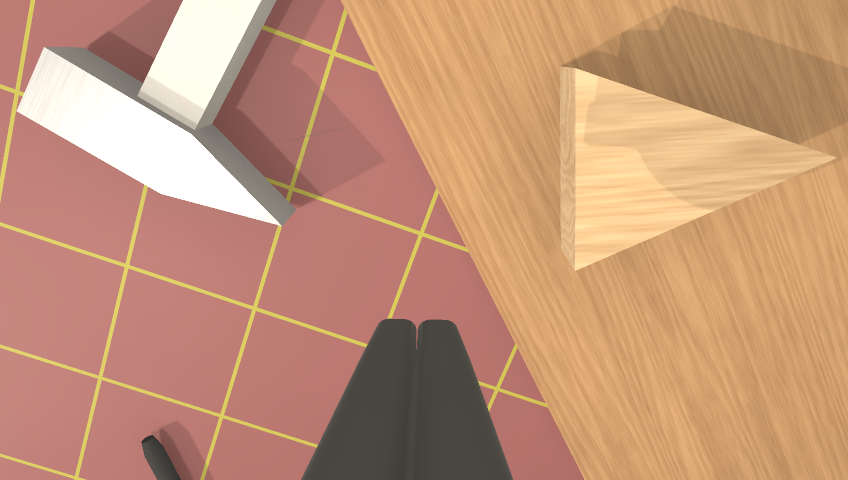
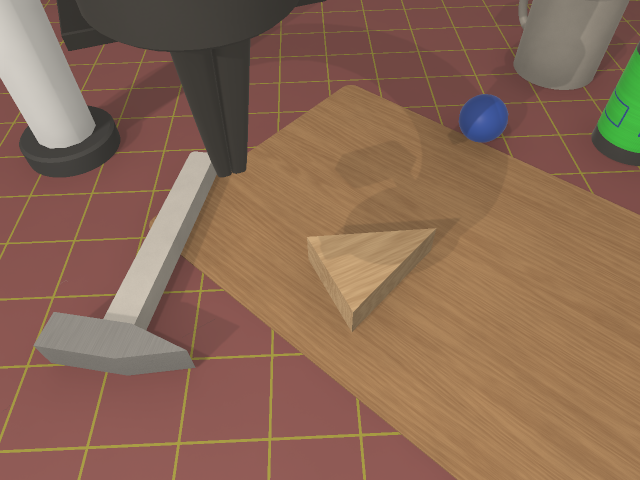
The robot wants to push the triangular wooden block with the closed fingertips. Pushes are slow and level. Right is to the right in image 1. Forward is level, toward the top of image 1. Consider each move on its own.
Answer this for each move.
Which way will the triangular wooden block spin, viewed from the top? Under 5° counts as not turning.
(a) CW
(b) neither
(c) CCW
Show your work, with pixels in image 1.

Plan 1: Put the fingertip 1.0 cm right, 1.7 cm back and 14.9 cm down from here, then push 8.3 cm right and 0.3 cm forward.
Center of mass: (649, 162)
Path: (449, 224) to (654, 217)
Looking along the push, its line passes 2.4 cm right of the center of mass.
Pushing on the right turns it counterclockwise.
Answer: c

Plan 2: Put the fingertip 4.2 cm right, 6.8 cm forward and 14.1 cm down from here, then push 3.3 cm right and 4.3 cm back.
Center of mass: (649, 162)
Path: (542, 1) to (625, 122)
Looking along the push, its line passes 0.1 cm left of the center of mass.
The fingertip meets that side 56° from head-on, so it slides along it, and the force ends up right of the center of mass.
That turns it counterclockwise.
Answer: c

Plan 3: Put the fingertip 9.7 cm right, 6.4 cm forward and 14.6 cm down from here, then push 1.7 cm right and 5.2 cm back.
Center of mass: (649, 162)
Path: (690, 14) to (719, 156)
Looking along the push, its line passes 2.8 cm left of the center of mass.
Pushing on the left turns it clockwise.
Answer: a

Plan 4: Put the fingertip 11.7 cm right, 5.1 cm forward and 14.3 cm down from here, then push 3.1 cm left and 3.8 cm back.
Center of mass: (649, 162)
Path: (745, 51) to (649, 153)
Looking along the push, its line passes 0.1 cm right of the center of mass.
That leaves almost no lever to turn it.
Answer: b

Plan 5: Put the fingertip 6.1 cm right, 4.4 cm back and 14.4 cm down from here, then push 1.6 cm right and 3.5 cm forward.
Center of mass: (649, 162)
Path: (574, 291) to (621, 209)
Looking along the push, its line passes 0.1 cm right of the center of mass.
The fingertip meets that side 50° from head-on, so it slides along it, and the force ends up left of the center of mass.
That turns it clockwise.
Answer: a

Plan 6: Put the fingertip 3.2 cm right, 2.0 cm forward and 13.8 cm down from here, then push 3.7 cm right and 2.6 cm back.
Center of mass: (649, 162)
Path: (509, 136) to (603, 205)
Looking along the push, its line passes 2.3 cm right of the center of mass.
Pushing on the right turns it counterclockwise.
Answer: c

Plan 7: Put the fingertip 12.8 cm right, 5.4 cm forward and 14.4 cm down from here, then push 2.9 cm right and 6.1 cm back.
Center of mass: (649, 162)
Path: (775, 42) to (825, 205)
Looking along the push, its line passes 5.7 cm left of the center of mass.
Pushing on the left turns it clockwise.
Answer: a

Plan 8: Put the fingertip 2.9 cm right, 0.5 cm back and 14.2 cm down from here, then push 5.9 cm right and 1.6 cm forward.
Center of mass: (649, 162)
Path: (498, 200) to (653, 158)
The line of the push goes through the center of mass.
That leaves almost no lever to turn it.
Answer: b
